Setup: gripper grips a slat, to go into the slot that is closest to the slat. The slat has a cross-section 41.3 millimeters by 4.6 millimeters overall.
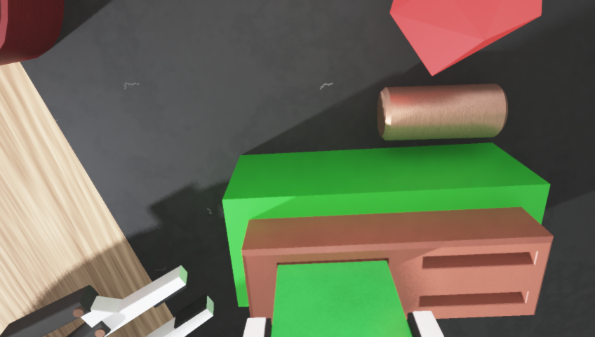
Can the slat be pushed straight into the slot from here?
Yes. It's lined up and straight, so push it straight in.
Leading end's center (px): (332, 267)
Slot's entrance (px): (332, 267)
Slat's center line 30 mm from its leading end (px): (339, 327)
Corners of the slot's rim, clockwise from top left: (277, 263), (388, 258), (388, 270), (278, 275)
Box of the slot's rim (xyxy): [277, 258, 388, 275]
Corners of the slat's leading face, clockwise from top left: (277, 264), (386, 260), (386, 270), (278, 274)
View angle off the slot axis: 37.5°
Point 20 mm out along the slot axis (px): (337, 304)

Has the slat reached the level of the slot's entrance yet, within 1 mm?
Yes
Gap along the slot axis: 0.0 cm
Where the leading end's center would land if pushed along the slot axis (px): (332, 267)
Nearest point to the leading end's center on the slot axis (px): (332, 267)
